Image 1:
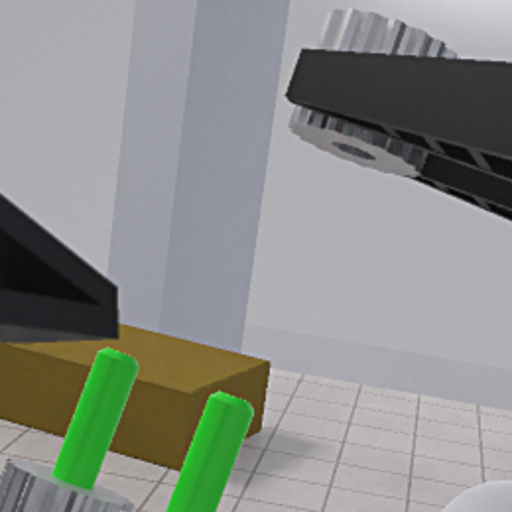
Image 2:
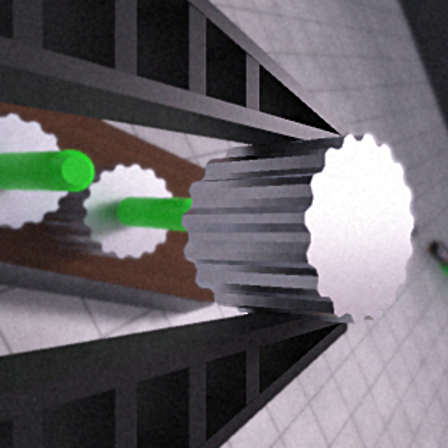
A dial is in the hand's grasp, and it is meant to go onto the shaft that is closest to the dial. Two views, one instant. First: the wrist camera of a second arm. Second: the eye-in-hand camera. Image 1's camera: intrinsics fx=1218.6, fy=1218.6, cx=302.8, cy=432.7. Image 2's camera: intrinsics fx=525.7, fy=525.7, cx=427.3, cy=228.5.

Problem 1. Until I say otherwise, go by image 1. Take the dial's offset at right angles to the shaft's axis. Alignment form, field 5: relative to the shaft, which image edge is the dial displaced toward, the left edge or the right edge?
Right edge
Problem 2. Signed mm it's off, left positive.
-3.8 mm
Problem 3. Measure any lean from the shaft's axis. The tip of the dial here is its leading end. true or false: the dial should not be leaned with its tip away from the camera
true
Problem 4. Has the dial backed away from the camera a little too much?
Yes
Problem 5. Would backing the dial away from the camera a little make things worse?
Yes
